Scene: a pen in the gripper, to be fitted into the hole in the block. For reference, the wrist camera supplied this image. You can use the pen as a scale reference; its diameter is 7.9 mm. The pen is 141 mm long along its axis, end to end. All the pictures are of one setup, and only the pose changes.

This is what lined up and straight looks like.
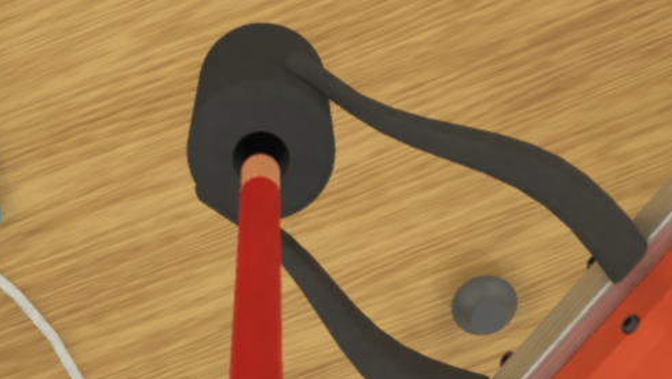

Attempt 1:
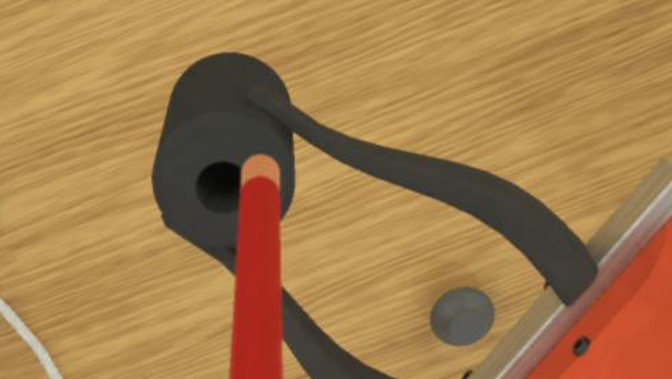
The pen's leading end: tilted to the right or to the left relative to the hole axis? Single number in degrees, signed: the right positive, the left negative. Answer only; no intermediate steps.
0

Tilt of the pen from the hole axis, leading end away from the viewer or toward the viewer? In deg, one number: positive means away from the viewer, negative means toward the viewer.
0

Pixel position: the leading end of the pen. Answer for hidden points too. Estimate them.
[260, 170]

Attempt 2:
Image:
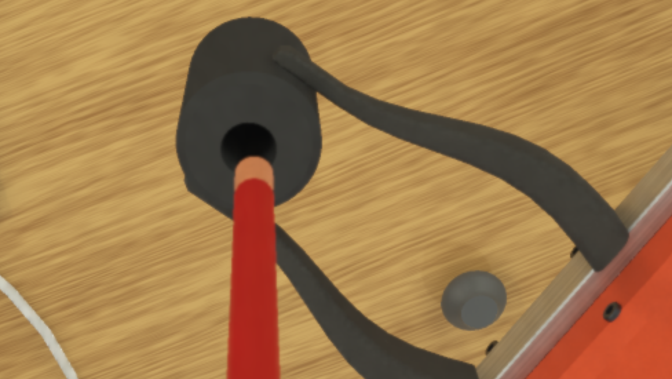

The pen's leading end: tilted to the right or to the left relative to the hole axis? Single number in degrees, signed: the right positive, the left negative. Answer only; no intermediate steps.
0

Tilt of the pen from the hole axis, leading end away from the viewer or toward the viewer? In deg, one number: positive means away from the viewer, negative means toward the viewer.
0

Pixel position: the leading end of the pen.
[254, 173]

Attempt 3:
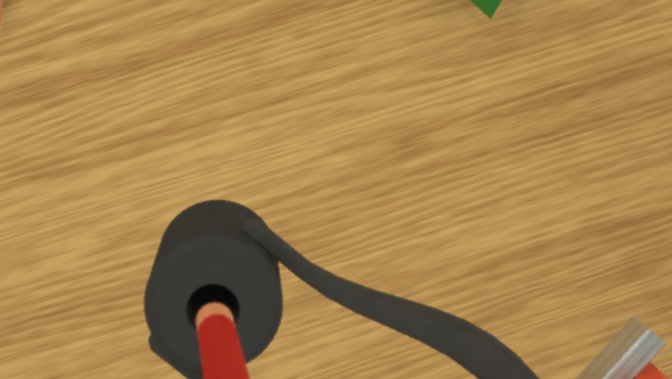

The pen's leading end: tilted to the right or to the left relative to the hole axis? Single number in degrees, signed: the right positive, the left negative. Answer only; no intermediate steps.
-4

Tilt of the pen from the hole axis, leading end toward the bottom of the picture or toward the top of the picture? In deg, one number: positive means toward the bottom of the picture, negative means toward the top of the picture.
4

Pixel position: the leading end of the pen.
[214, 319]

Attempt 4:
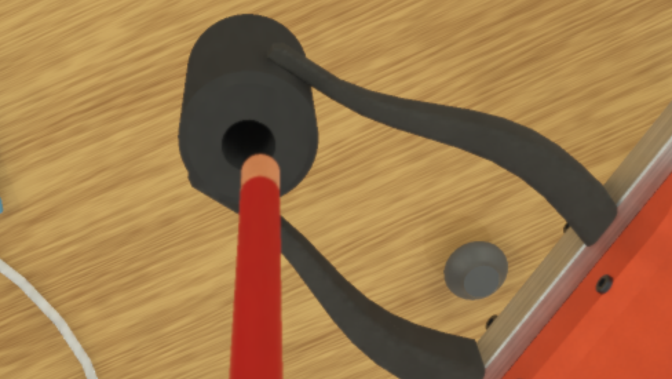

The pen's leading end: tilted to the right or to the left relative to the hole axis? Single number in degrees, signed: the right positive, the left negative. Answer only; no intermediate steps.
1

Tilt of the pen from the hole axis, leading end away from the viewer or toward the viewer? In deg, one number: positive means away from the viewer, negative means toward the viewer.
1

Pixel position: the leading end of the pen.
[260, 170]

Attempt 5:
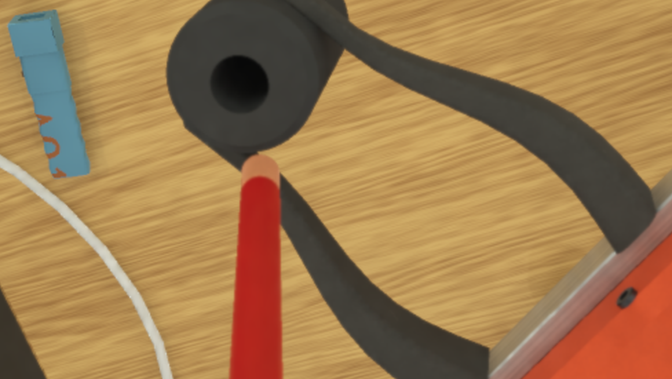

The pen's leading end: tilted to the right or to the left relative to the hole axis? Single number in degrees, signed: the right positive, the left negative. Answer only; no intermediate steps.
-10

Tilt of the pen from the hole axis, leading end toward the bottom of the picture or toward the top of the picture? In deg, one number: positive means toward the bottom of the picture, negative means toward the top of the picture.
-1

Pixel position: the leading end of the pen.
[260, 170]
